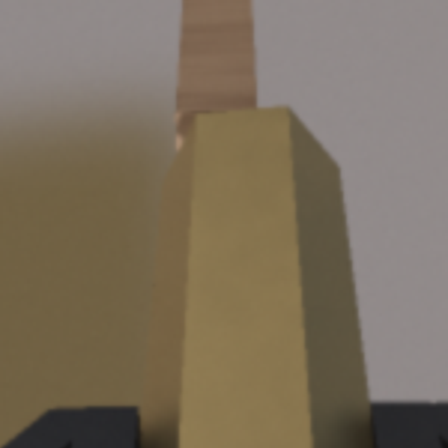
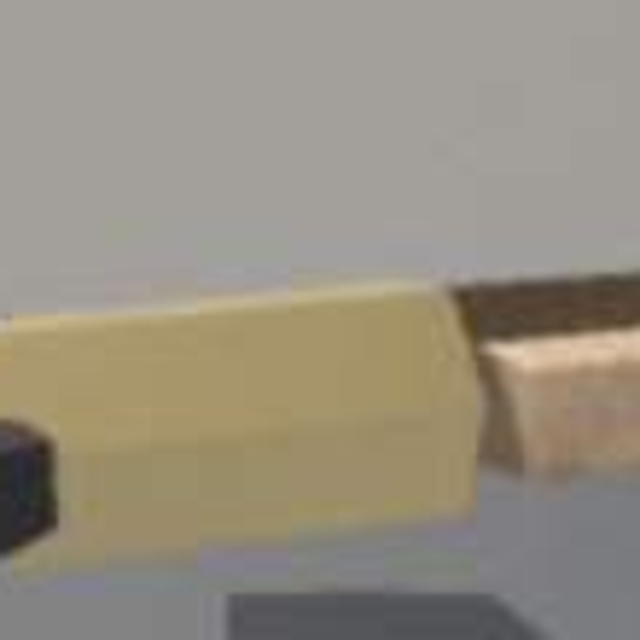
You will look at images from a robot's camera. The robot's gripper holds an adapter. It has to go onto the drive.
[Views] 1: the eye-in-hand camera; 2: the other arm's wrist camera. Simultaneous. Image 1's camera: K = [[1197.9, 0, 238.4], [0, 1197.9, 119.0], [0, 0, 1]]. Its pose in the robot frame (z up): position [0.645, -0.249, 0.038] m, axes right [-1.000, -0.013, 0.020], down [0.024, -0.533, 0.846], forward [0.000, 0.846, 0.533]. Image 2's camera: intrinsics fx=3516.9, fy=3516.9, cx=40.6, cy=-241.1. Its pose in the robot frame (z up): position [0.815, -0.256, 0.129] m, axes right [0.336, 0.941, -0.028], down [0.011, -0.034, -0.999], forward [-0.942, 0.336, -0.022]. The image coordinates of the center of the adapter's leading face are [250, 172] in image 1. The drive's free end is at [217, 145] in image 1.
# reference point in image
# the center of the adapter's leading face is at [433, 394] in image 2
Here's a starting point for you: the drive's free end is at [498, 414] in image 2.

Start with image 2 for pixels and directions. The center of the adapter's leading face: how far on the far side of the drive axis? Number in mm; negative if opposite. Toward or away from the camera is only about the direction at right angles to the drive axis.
2
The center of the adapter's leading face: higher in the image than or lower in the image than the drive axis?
Higher
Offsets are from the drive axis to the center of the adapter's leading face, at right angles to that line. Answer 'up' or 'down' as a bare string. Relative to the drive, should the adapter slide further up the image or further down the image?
down
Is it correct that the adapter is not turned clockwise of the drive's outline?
Yes
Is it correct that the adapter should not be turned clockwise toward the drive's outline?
No
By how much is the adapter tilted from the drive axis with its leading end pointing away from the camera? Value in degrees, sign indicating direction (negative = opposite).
1
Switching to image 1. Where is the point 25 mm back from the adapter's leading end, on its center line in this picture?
[254, 415]
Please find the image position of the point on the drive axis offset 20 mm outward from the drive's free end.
[216, 318]
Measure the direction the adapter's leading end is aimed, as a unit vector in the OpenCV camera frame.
[0.00, -0.53, 0.85]
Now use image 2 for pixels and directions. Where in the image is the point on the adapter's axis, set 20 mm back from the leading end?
[86, 432]
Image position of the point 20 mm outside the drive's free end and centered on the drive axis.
[149, 451]
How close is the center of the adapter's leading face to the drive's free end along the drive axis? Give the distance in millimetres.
3 mm
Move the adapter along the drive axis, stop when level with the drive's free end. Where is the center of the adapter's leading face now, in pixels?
[476, 389]
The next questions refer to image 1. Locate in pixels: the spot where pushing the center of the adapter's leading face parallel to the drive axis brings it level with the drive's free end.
[249, 153]
